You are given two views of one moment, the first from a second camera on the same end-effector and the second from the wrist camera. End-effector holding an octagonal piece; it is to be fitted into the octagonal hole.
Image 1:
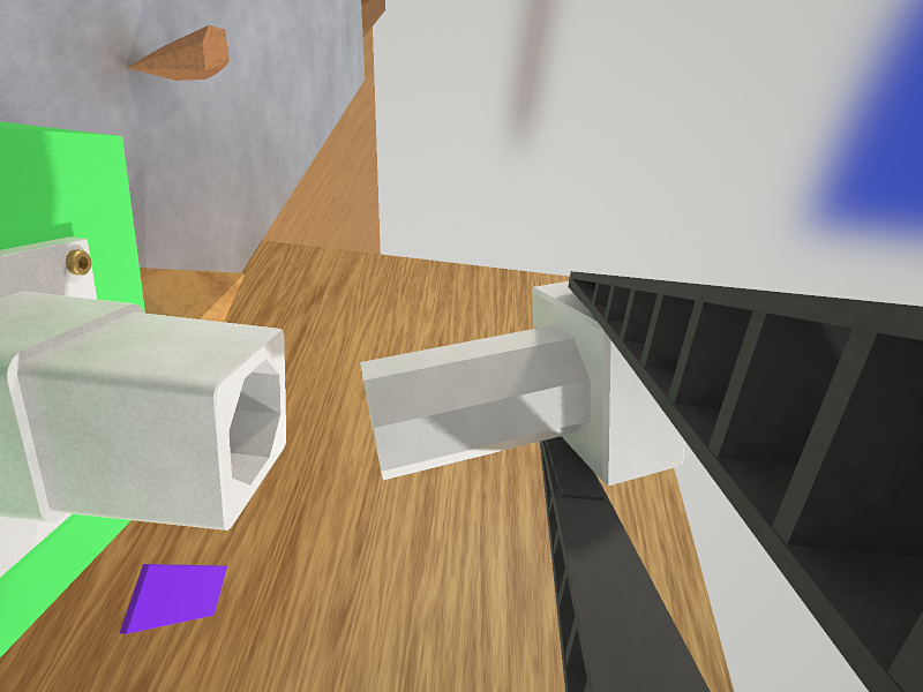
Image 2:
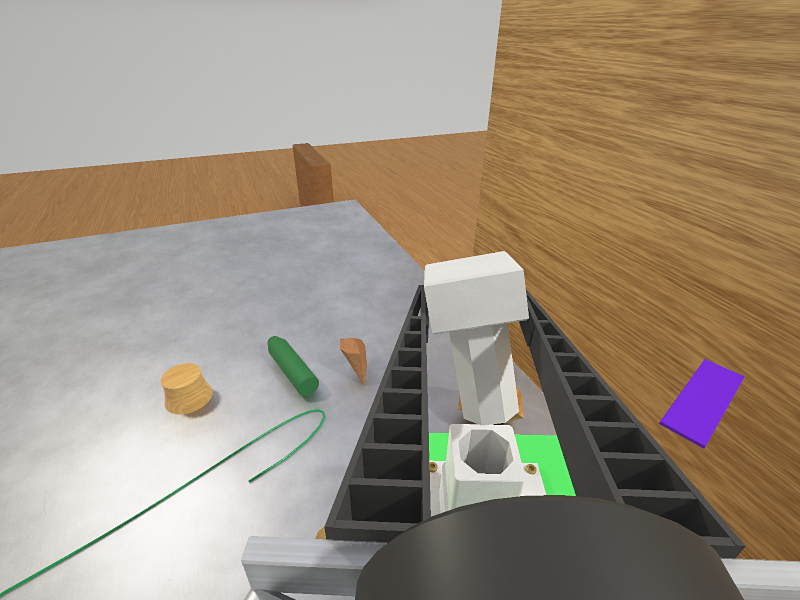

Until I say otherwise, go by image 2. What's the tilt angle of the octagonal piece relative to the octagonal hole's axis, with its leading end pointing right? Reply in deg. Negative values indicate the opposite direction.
+16
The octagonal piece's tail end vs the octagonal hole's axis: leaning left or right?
left
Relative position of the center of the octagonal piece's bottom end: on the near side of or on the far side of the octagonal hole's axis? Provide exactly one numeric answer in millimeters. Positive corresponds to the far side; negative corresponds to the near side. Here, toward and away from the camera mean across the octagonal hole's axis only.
+5
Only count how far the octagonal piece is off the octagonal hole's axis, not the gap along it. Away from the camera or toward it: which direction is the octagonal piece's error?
Away from the camera.
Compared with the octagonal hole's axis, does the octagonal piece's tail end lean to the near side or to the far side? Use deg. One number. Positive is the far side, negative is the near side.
+13
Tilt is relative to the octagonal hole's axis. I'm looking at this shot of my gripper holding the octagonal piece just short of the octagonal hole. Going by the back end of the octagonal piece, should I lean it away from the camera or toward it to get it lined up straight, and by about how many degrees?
Toward the camera, 13°
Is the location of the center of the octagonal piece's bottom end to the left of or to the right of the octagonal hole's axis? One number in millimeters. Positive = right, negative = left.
-2
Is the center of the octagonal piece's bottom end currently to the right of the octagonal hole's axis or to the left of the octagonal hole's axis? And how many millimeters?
2 mm left
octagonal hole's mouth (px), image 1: [258, 421]
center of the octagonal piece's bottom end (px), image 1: [371, 421]
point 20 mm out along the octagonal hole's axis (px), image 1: [346, 431]
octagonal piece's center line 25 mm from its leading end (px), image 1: [471, 399]
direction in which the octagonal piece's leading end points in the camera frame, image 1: [-0.96, 0.19, -0.22]
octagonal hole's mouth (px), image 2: [485, 450]
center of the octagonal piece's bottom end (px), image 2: [489, 409]
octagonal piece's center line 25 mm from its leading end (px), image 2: [482, 363]
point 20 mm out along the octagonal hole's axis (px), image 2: [490, 424]
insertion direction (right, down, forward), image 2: [-0.01, 0.84, 0.55]
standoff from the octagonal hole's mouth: 25 mm
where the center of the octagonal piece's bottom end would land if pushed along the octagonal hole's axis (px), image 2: [483, 441]
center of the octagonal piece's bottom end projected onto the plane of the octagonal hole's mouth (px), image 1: [268, 409]
